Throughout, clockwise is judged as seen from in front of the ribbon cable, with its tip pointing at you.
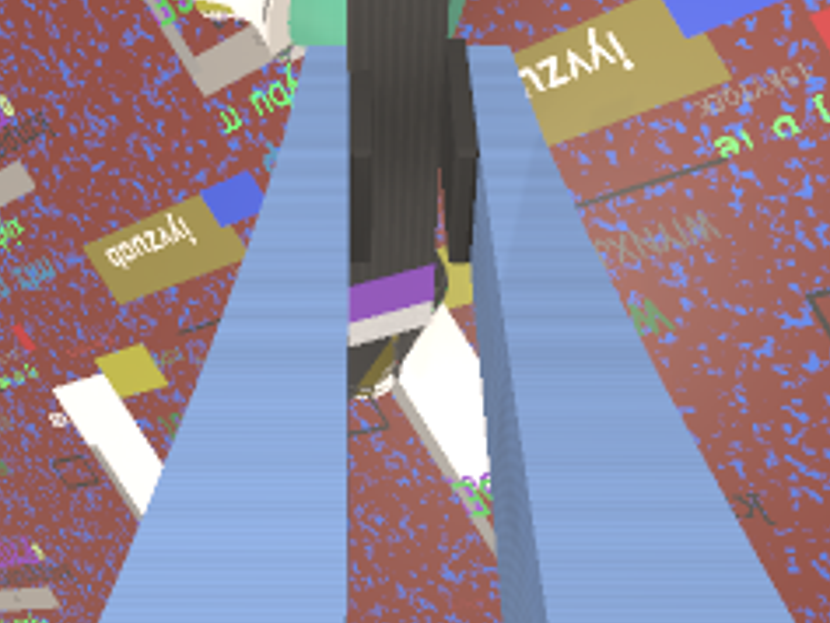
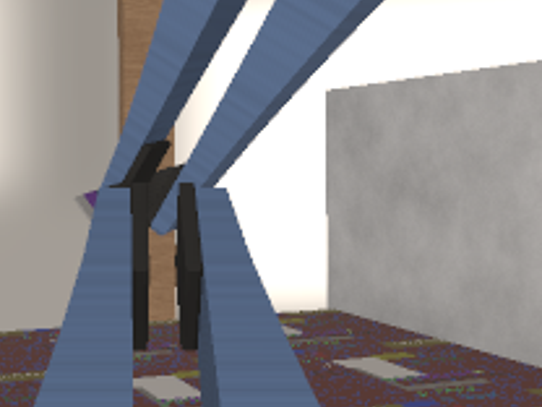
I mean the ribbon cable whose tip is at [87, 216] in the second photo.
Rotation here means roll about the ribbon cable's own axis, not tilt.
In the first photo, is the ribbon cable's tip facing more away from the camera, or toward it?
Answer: Away
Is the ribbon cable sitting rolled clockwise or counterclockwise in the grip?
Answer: Clockwise
